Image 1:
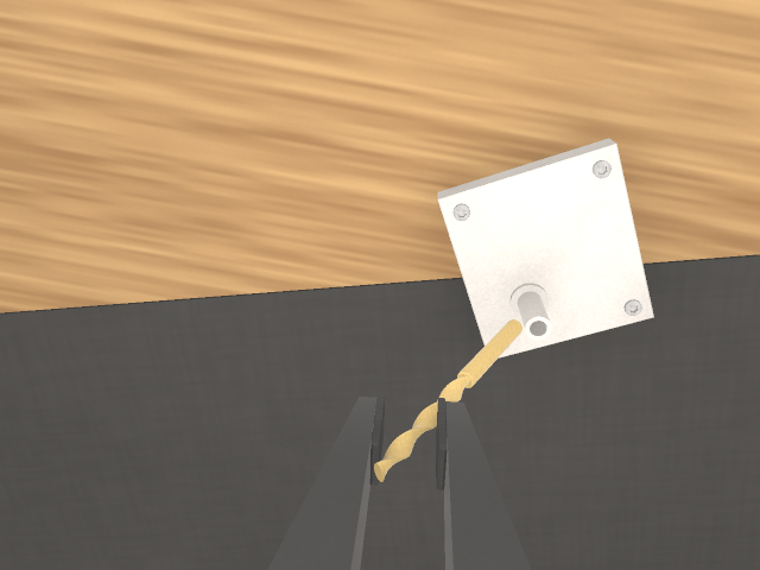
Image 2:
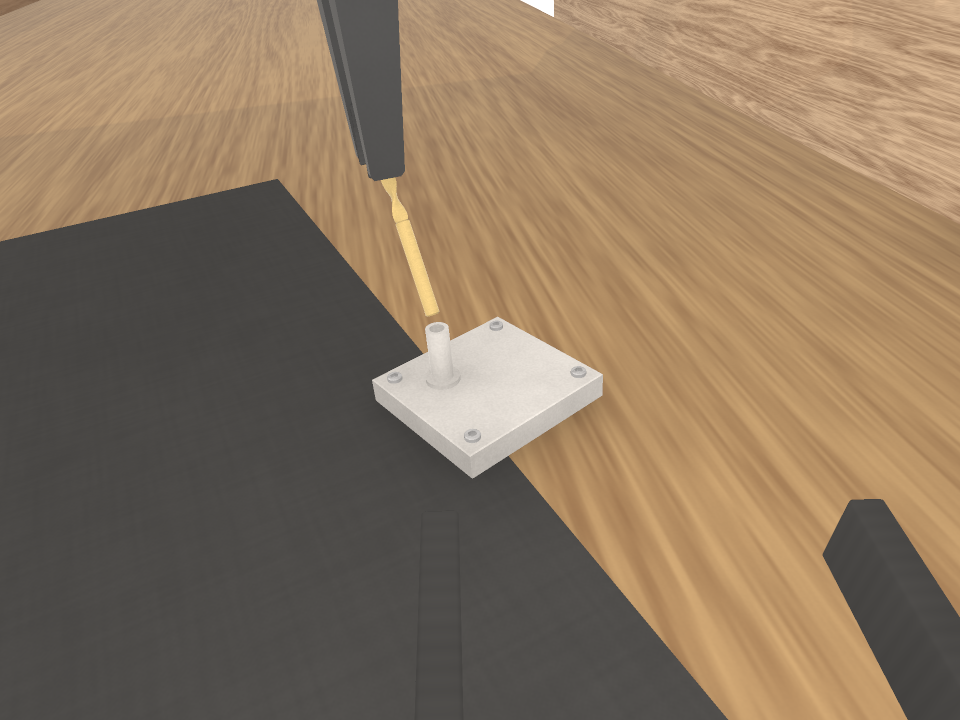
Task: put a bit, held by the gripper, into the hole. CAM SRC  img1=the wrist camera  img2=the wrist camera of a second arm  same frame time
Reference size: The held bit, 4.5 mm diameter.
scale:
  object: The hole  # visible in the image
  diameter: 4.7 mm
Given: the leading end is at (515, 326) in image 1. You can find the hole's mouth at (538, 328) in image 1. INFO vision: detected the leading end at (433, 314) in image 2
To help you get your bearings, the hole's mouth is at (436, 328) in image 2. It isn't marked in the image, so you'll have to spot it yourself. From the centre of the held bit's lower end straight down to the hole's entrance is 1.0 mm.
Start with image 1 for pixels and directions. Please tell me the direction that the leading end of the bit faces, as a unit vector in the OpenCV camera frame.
[0.55, -0.38, 0.74]
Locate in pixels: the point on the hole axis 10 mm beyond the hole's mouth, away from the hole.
(544, 345)
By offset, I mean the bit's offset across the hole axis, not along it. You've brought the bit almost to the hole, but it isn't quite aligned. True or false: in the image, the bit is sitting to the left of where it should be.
True
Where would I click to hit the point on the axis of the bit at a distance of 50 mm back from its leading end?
(423, 424)
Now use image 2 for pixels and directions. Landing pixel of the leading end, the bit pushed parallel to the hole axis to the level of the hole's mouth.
(433, 317)
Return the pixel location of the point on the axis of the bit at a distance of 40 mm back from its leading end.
(392, 190)
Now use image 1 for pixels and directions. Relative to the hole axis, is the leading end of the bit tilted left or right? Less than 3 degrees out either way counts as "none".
right
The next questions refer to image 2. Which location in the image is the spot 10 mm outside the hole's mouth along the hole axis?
(433, 300)
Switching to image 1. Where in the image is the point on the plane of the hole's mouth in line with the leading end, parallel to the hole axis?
(514, 324)
